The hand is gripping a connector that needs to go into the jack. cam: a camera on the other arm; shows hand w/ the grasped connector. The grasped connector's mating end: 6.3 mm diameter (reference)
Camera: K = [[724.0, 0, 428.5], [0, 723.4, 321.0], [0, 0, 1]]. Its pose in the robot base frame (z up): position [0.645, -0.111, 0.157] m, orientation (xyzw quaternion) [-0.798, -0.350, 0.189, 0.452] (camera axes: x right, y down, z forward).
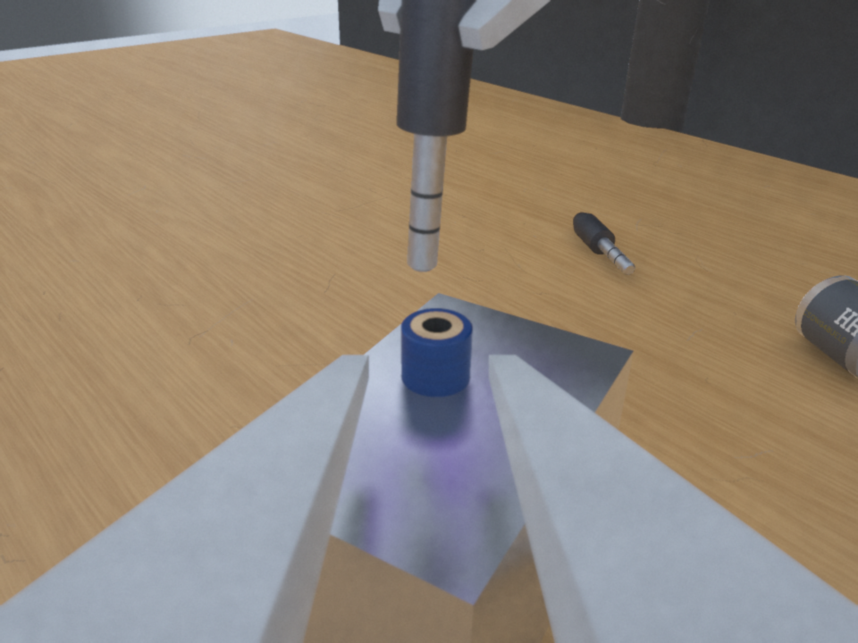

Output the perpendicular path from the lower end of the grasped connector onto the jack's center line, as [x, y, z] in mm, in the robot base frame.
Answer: [2.8, 2.1, 0.0]
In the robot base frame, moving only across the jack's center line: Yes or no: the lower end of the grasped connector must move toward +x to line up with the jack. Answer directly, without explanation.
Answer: yes
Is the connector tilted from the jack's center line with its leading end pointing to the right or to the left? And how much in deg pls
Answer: left, 3°
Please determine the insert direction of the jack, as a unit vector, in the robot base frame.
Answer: [0.00, 0.00, -1.00]
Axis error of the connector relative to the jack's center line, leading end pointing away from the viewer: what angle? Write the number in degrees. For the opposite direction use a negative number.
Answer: 0
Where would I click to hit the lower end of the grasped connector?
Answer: (421, 267)
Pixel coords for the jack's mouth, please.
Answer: (436, 325)
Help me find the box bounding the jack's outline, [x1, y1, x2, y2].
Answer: [421, 317, 452, 333]
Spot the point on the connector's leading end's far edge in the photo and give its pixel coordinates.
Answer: (421, 262)
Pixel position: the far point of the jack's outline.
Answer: (436, 317)
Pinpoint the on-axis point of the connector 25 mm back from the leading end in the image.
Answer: (429, 151)
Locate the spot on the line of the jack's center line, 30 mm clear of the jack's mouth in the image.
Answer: (439, 196)
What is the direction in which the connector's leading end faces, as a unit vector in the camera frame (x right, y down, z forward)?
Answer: [-0.06, 0.85, 0.52]
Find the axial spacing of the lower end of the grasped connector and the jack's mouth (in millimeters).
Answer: 14 mm
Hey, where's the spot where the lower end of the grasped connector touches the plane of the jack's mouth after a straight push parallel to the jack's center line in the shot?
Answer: (421, 323)
